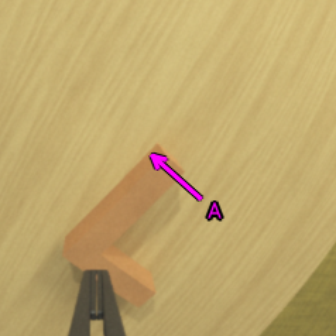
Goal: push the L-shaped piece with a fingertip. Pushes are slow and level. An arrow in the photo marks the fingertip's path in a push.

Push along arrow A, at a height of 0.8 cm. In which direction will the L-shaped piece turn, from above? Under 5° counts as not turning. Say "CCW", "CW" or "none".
CCW
